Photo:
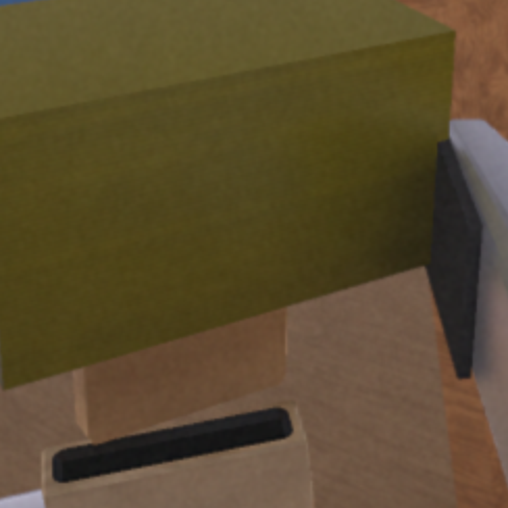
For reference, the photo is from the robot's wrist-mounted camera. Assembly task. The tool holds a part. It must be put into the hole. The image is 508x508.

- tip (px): (184, 404)
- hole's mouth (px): (173, 443)
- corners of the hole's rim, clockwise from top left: (60, 454), (279, 411), (285, 433), (61, 478)
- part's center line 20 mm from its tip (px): (181, 253)
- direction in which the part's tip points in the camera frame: [-0.03, 0.93, 0.38]
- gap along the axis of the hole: 3.3 mm
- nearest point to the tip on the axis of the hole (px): (169, 420)
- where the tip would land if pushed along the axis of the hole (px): (188, 428)
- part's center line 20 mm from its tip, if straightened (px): (162, 255)

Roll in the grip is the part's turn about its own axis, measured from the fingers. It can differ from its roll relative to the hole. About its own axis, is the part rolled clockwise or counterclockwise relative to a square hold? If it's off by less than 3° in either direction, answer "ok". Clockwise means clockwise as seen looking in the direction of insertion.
counterclockwise

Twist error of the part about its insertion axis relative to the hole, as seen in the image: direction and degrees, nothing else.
counterclockwise 19.4°

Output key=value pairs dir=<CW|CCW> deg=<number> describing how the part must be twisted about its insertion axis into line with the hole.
dir=CW deg=19.4

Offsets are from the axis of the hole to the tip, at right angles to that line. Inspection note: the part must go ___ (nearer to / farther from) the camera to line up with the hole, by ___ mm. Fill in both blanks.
Nearer to, 2.5 mm

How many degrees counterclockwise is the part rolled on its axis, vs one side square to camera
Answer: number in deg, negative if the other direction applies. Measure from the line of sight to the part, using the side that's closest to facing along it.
24.7

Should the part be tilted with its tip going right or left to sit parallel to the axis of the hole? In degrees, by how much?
6.0° right
